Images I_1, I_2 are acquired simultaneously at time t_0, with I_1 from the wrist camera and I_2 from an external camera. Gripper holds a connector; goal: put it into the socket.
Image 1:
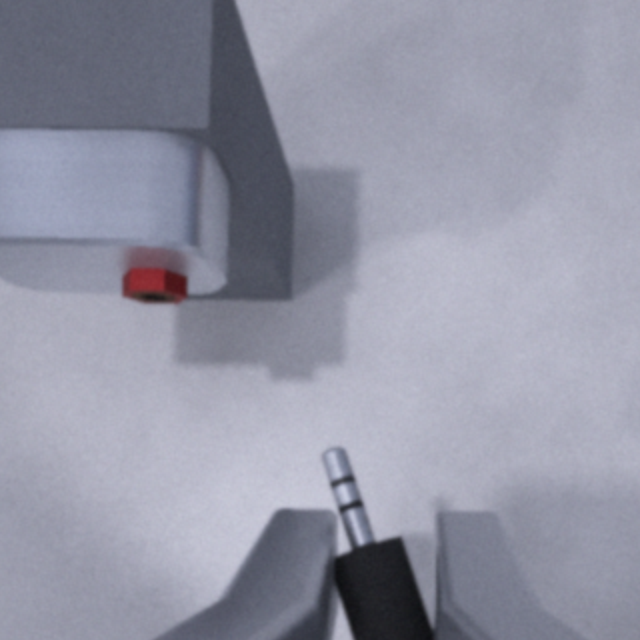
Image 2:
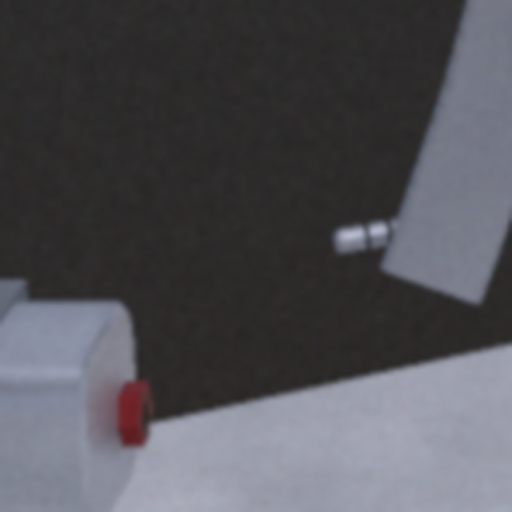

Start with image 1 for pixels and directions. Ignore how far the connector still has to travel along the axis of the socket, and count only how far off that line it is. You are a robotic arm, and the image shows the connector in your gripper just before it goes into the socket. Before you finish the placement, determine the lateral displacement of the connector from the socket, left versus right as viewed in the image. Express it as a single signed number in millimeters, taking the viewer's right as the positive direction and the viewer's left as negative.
+26 mm
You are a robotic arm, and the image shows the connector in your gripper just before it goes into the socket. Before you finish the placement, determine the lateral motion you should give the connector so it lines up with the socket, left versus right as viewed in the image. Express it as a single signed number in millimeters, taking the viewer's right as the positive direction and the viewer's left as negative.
-26 mm
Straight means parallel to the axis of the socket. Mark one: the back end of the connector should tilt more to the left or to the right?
left
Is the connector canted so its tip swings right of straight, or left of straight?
Left
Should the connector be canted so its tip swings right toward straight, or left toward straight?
Right
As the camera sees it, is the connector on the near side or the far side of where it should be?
the near side
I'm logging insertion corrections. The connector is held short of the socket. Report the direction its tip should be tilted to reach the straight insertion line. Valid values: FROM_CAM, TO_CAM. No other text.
TO_CAM
